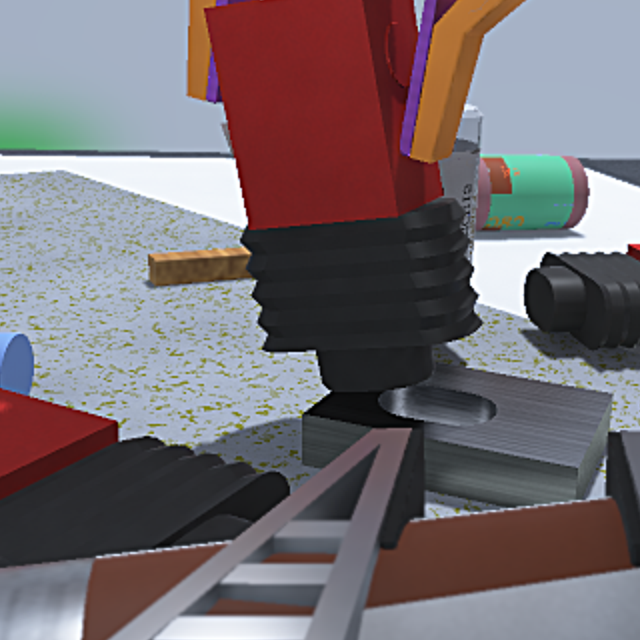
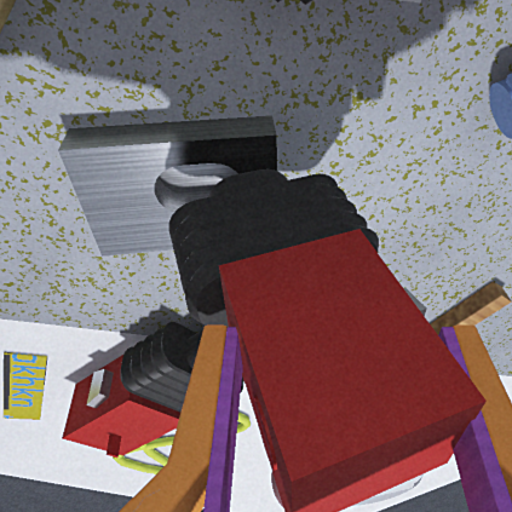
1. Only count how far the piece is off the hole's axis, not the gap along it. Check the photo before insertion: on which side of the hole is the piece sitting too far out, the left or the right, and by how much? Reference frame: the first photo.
The left, 12.1 mm
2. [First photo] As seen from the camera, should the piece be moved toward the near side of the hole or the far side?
near
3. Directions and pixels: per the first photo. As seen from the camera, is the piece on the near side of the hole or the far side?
far
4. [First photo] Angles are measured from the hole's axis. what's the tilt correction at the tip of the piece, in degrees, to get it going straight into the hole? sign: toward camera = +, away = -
-4.4°
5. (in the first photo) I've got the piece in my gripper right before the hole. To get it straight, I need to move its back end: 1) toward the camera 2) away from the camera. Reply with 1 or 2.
1
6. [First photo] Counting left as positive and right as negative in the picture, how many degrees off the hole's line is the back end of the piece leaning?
11.9°
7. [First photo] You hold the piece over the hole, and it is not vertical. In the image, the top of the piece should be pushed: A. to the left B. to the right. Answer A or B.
B
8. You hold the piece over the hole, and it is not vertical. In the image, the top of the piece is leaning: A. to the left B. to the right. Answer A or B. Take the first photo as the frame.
A
